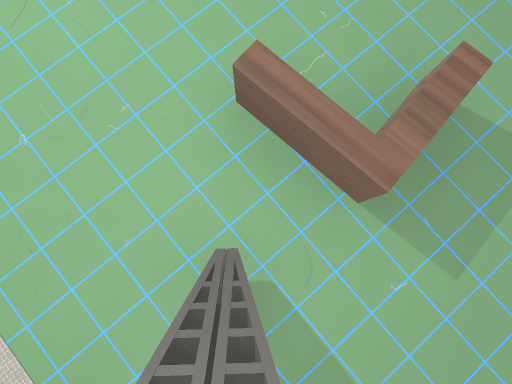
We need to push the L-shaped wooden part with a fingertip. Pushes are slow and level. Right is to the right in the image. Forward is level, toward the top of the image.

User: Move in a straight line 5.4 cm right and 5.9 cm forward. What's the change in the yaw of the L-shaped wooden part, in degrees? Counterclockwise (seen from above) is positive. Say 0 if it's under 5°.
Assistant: 0

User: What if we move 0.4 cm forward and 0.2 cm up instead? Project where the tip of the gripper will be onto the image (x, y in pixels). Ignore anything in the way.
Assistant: (227, 252)

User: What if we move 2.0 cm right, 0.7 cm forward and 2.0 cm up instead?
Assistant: (278, 245)

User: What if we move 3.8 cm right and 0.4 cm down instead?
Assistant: (315, 260)
